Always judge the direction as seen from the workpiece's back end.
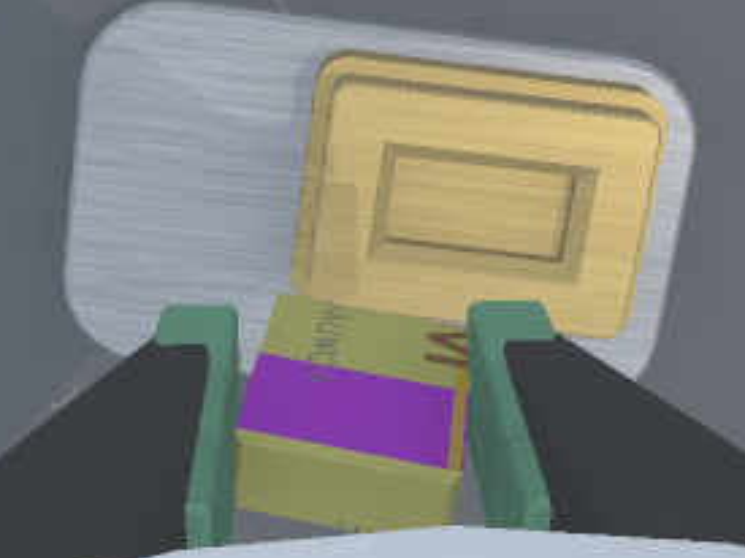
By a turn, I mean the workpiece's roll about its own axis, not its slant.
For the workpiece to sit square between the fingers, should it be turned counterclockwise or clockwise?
counterclockwise
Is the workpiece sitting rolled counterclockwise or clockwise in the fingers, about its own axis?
clockwise
